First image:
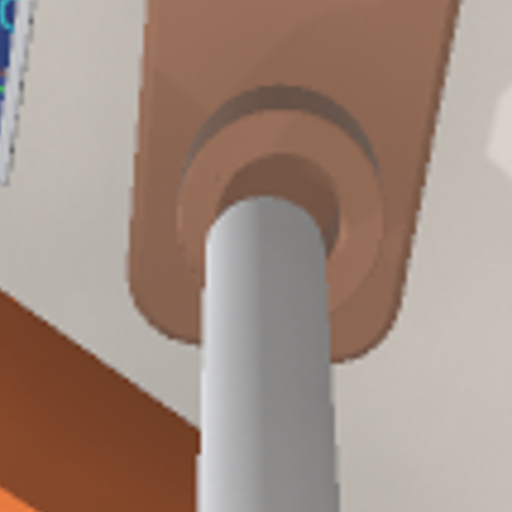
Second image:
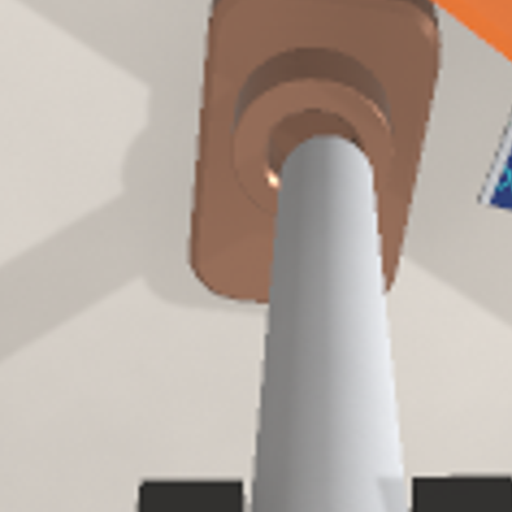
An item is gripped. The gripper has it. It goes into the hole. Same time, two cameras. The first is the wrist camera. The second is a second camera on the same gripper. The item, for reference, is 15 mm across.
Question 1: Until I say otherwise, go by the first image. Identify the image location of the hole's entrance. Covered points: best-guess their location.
(282, 224)
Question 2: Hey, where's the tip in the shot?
(265, 254)
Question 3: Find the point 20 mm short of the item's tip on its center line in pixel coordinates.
(266, 347)
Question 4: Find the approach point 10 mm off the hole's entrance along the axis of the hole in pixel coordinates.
(283, 250)
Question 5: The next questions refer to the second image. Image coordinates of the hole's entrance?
(312, 156)
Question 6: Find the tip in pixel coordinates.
(326, 181)
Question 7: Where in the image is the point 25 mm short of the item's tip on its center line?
(326, 235)
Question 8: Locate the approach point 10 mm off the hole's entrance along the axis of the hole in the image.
(312, 186)
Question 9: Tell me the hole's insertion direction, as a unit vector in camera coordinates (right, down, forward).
[-0.02, -0.66, 0.75]
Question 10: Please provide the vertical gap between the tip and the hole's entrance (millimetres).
9
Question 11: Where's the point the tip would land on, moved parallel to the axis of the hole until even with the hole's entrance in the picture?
(326, 152)
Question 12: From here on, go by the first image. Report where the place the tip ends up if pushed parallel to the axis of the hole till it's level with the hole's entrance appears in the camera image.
(264, 229)
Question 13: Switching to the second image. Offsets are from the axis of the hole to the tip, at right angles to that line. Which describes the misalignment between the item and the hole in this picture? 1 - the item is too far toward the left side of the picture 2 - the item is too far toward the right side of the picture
2
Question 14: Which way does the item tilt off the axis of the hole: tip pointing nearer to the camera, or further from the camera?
further
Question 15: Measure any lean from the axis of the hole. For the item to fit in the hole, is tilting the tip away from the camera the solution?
No
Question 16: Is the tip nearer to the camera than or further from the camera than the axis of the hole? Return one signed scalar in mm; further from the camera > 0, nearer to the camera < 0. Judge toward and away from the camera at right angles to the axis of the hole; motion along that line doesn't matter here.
-1
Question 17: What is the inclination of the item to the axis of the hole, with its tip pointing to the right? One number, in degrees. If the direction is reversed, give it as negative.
0
